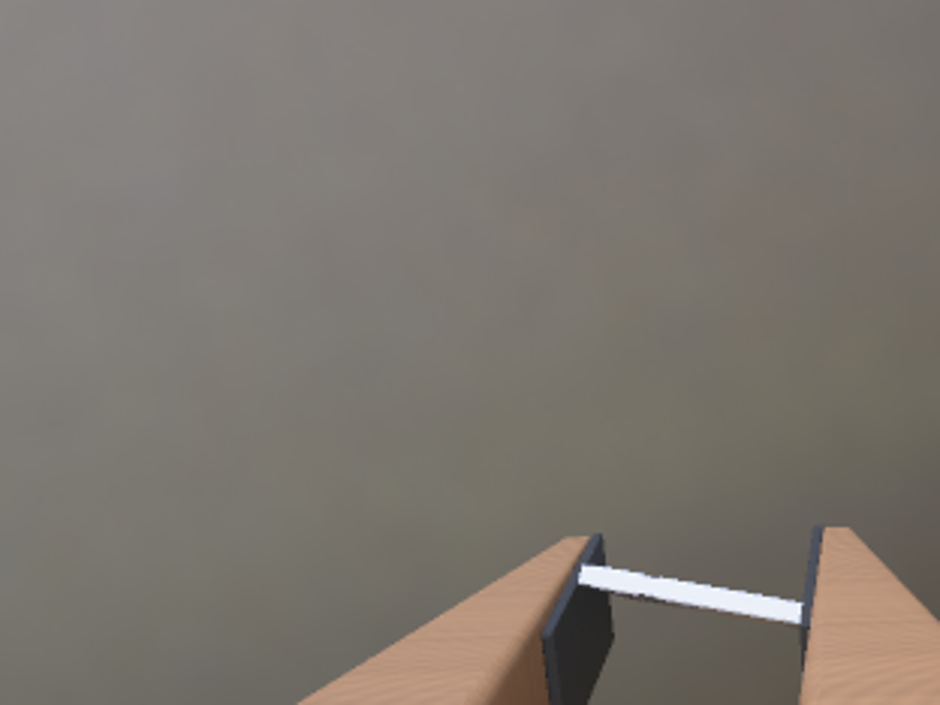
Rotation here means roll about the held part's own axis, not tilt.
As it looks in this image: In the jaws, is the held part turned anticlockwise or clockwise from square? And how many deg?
Clockwise, 12 degrees

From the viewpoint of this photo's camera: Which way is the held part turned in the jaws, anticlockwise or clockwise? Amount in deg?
Clockwise, 12 degrees

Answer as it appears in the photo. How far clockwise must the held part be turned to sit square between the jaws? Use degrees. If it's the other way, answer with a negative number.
-12
